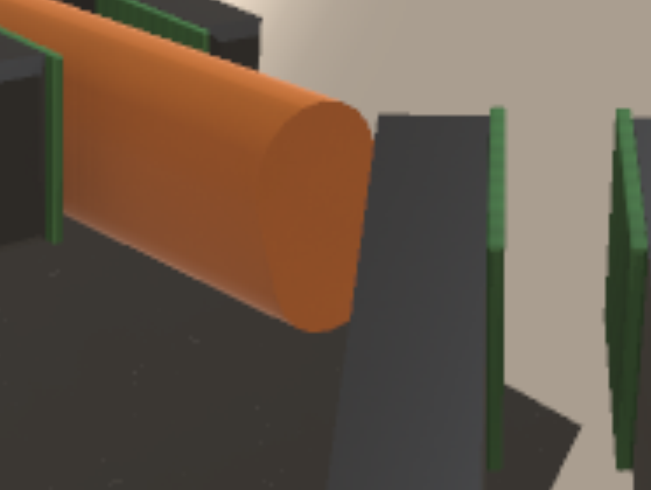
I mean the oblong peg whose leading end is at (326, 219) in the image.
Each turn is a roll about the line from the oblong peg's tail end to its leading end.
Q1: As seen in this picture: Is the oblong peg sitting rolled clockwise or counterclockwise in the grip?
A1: counterclockwise
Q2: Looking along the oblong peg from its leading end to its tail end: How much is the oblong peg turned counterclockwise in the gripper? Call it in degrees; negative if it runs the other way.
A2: 15
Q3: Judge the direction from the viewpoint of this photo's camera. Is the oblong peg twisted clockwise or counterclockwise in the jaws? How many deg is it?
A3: counterclockwise, 15 degrees
